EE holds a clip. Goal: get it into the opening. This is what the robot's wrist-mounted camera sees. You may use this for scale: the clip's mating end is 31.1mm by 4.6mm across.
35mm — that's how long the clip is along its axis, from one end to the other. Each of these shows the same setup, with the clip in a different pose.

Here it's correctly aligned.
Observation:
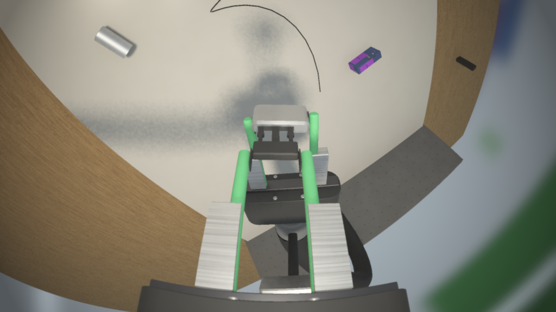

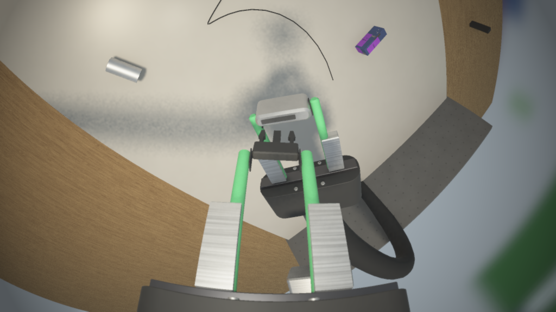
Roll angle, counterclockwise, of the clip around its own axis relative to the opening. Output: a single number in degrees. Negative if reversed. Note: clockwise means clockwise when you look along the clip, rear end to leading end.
-13
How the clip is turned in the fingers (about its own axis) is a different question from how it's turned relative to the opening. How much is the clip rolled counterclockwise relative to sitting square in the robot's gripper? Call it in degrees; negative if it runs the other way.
0
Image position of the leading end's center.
[277, 132]
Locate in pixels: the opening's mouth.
[278, 119]
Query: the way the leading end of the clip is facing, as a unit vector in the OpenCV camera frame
[0.05, -0.61, 0.79]
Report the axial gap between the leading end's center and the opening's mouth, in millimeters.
11.9

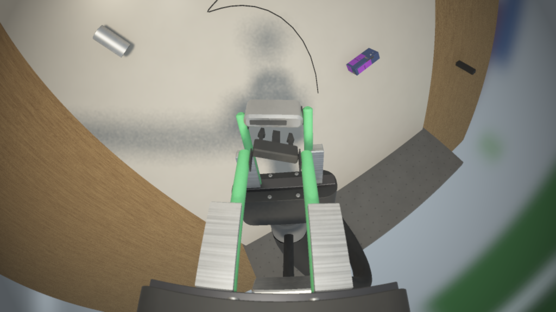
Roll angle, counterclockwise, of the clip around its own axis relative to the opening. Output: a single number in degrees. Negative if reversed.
-11
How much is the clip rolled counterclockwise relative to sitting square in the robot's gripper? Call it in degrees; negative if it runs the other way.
-11
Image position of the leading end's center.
[276, 132]
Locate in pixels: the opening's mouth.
[268, 122]
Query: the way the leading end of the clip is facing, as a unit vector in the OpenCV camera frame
[0.01, -0.61, 0.79]
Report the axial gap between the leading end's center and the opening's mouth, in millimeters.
0.7

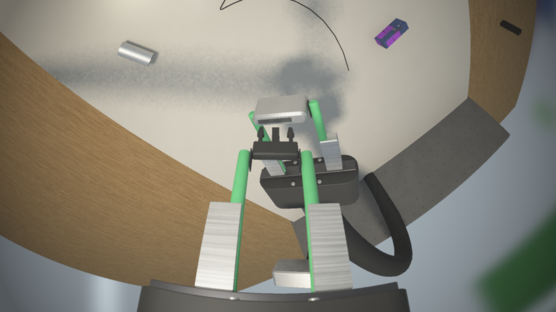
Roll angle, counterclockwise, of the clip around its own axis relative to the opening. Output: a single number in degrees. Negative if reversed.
-12
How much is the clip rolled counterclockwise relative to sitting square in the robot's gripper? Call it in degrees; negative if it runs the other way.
0
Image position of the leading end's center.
[275, 129]
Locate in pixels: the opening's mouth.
[274, 120]
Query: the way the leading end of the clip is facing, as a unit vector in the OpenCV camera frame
[0.00, -0.70, 0.71]
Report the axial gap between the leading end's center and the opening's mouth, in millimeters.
11.4

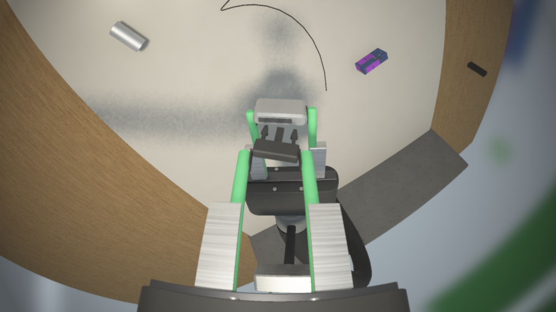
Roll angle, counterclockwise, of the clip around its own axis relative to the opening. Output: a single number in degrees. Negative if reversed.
-3
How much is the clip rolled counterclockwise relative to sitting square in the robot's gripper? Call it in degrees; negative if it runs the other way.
-3
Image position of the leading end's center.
[280, 129]
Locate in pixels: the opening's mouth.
[275, 120]
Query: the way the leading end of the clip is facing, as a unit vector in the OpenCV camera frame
[0.14, -0.70, 0.70]
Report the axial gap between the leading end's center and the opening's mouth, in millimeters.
15.9

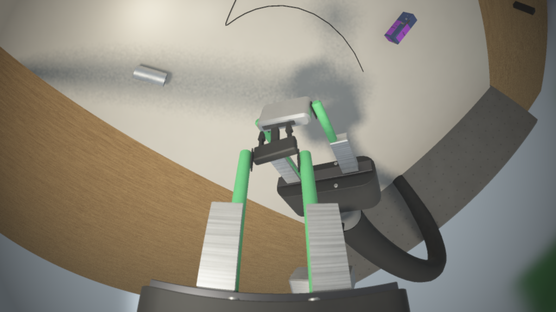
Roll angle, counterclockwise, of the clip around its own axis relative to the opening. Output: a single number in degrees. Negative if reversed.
2
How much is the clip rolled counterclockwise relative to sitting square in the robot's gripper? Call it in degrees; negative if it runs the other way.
23
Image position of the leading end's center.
[275, 129]
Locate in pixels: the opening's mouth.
[278, 125]
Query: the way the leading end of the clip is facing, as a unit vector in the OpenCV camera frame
[0.00, -0.70, 0.71]
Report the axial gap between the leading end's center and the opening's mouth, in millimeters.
8.6

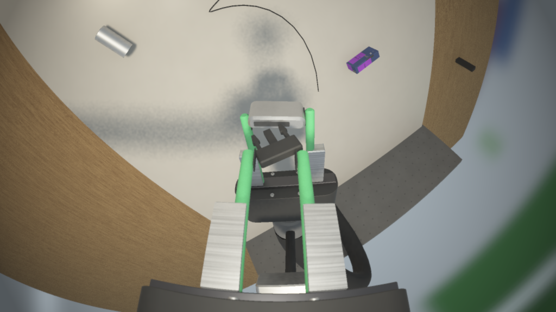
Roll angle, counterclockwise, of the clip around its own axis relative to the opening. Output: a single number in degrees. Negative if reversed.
12
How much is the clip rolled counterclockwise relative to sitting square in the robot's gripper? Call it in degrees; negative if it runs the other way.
13
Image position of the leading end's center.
[266, 131]
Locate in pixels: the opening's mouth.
[271, 124]
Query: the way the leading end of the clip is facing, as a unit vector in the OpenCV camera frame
[-0.37, -0.63, 0.68]
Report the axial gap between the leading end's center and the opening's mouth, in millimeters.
7.2

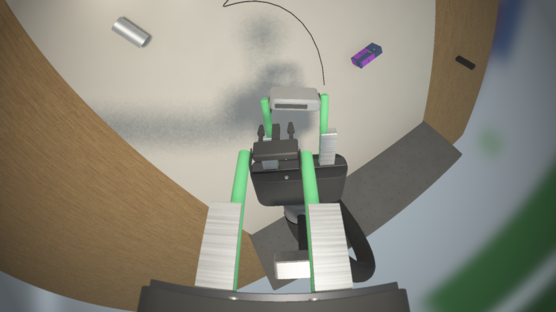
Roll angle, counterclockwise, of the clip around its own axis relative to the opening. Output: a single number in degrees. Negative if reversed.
9
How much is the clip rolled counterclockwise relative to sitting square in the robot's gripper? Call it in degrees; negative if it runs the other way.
9
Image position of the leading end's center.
[276, 125]
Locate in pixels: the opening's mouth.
[291, 106]
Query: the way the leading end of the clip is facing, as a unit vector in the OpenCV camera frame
[0.01, -0.79, 0.61]
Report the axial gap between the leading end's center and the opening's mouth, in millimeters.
30.5
